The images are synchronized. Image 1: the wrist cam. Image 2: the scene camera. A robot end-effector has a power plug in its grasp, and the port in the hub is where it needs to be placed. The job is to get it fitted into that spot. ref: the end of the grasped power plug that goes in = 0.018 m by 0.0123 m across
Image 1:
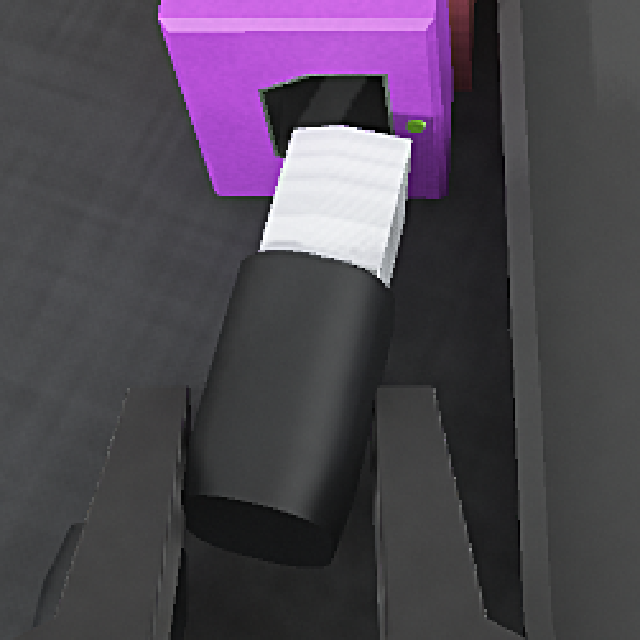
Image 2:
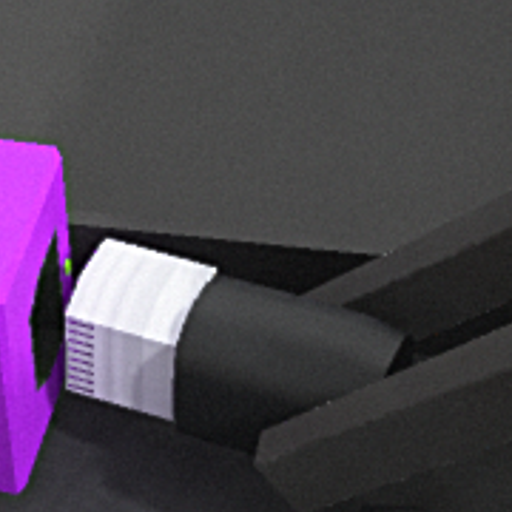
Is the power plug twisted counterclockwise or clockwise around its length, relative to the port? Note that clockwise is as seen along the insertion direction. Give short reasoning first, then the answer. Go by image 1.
Across its tip, its midline runs from [295, 157] to [408, 180]
Matched to the port, that would run from [295, 160] to [408, 177]
So it's rolled about 6° clockwise
=> clockwise

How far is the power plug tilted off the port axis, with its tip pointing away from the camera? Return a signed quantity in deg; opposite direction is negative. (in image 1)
-1

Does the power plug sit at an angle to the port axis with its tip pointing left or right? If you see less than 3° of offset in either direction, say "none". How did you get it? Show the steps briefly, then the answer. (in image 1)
Tip at [351, 169]
30 mm back along its center line: [283, 431]
If it were straight, that would be at [332, 436]
The difference has a component of 49.3 px left
At about 10.28 px/mm, that's 49.3 / 10.28 = 4.8 mm
Its back end leans asin(4.8 / 30) = 9° that way, so its tip points right
=> right

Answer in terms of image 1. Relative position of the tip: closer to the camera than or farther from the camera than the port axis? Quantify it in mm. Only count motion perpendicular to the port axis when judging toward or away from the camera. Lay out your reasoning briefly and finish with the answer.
Image 1: tip at [351, 169], port at [329, 124]
Image 2: tip at [85, 321], port at [46, 317]
Let g be the gap along the axis, d the offset away from image 1's camera, and s the offset to the right in image 1
s ≈ 2.7 mm
In image 1 it looks 4.6 mm out along the axis: 0.85 g + 0.52 d = 4.6
In image 2 it looks -0.2 mm across the axis (down is positive): 0.76 d - 0.65 s = -0.2
Solving: g = 4.2 mm, d = 2.0 mm
=> 2.0 mm farther
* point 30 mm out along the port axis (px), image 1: [308, 386]
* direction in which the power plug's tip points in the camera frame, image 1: [0.23, -0.85, 0.48]
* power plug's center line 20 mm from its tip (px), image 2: [233, 364]
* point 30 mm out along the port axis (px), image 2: [283, 353]
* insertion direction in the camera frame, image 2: [-0.94, -0.16, 0.31]
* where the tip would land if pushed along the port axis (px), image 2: [53, 317]
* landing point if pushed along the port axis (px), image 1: [353, 135]

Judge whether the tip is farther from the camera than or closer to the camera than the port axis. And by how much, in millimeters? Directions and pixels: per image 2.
3.3 mm farther
